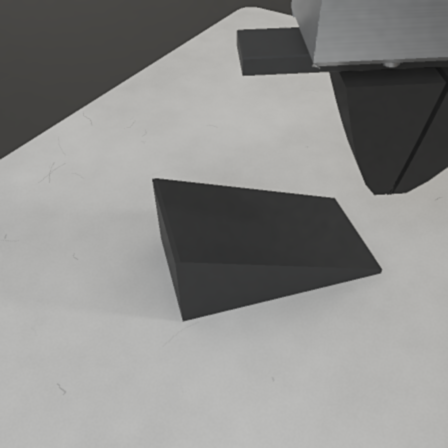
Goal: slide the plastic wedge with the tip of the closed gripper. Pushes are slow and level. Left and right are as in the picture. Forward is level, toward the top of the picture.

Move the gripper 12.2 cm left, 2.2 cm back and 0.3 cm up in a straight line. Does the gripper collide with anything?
No.
